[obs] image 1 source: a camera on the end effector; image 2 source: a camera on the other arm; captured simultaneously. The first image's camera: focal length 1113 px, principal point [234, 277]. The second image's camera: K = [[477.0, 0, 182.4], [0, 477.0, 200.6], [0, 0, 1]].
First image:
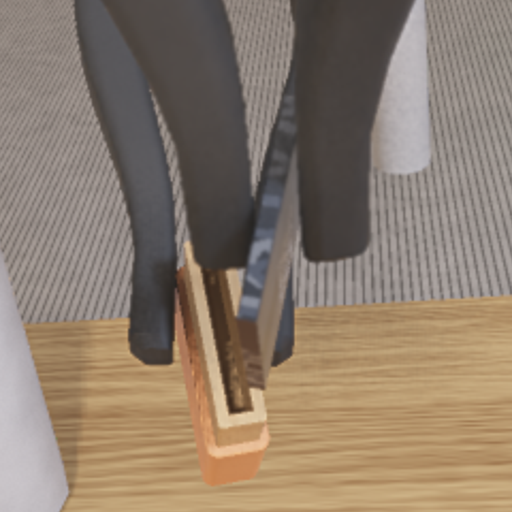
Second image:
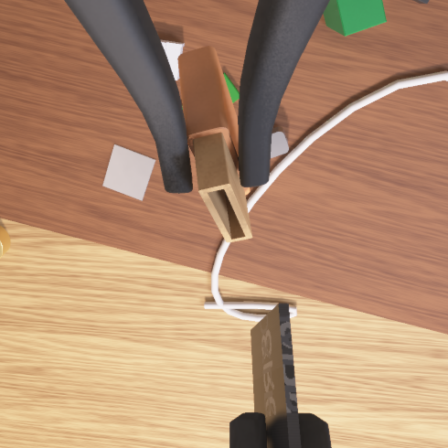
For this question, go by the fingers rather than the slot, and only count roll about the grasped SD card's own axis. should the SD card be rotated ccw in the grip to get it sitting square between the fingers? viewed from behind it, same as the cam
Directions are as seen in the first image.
yes
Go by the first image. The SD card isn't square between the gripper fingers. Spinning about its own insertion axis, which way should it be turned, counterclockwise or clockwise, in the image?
counterclockwise
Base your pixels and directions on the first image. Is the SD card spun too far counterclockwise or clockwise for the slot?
Clockwise
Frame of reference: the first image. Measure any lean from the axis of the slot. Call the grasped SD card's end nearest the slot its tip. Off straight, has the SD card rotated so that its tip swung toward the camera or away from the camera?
Away from the camera
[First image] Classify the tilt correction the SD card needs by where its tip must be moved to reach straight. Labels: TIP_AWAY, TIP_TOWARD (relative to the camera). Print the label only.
TIP_TOWARD
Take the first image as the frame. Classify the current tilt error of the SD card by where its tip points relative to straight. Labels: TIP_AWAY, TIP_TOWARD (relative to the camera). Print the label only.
TIP_AWAY
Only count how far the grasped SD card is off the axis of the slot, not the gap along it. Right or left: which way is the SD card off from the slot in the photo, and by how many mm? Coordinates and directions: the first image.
Right, 6.0 mm
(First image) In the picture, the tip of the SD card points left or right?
right
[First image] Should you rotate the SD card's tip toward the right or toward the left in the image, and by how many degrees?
Toward the left, 5°
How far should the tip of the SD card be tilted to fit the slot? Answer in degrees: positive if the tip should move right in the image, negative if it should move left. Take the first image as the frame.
-5°
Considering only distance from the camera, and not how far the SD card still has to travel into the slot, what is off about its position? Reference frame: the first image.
It is too close to the camera
